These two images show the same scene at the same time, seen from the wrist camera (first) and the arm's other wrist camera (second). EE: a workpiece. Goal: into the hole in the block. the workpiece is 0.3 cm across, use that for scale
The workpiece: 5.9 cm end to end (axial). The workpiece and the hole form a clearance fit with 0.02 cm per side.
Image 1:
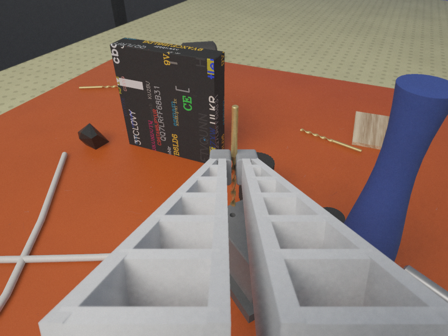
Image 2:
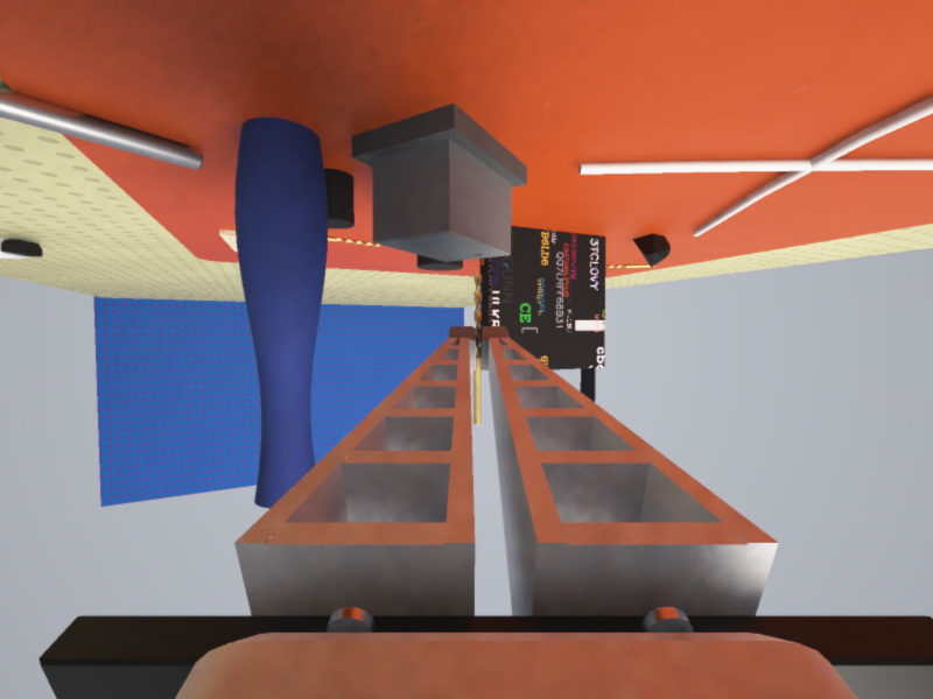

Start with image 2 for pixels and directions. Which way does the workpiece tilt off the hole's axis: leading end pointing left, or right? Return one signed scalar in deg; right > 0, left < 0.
0
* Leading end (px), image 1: (232, 205)
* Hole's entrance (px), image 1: (232, 215)
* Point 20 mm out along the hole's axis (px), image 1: (233, 187)
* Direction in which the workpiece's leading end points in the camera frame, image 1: [0.00, 0.80, 0.61]
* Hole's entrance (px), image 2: (477, 254)
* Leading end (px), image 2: (477, 273)
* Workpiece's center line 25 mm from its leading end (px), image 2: (477, 337)
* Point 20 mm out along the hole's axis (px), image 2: (477, 306)
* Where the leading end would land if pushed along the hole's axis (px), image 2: (477, 254)
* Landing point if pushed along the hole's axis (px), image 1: (232, 215)
